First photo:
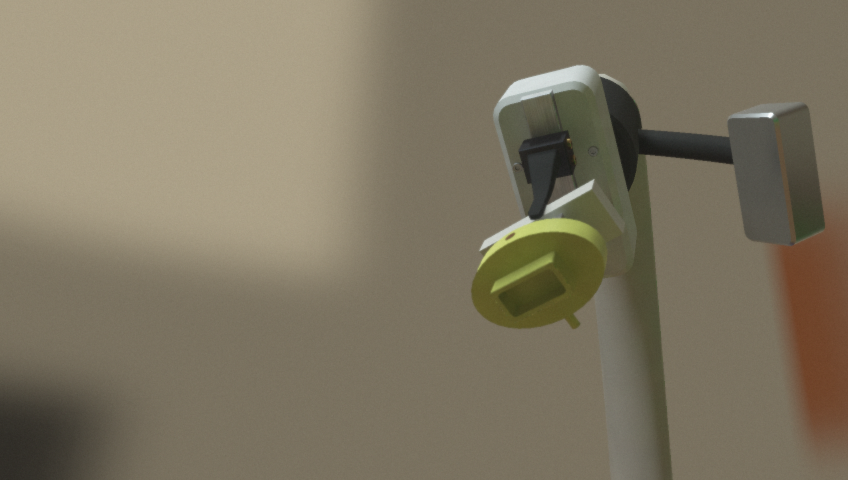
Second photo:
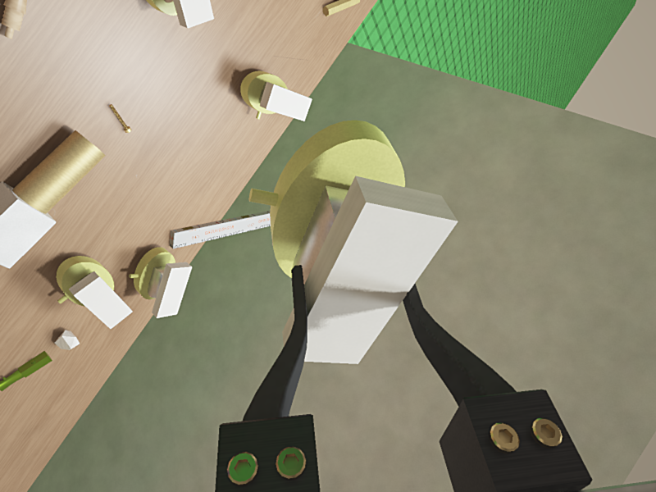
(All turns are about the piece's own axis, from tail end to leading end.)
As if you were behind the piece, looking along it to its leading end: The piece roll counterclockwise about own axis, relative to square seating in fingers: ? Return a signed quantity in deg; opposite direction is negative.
-19.4
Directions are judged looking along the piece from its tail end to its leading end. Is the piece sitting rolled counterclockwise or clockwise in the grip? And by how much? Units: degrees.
19.4° clockwise
